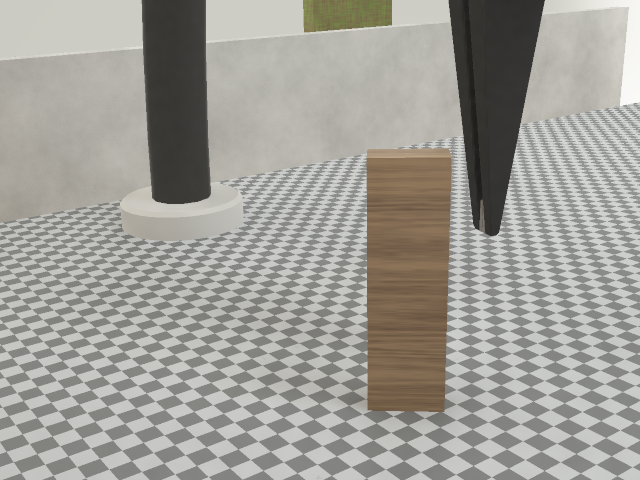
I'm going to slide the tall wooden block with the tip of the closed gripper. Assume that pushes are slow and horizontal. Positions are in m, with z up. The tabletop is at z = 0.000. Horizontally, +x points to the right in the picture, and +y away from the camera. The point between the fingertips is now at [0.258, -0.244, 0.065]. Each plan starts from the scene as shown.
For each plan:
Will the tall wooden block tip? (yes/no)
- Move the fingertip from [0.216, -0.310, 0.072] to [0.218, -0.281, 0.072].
yes
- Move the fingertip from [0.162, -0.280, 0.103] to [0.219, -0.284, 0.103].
yes
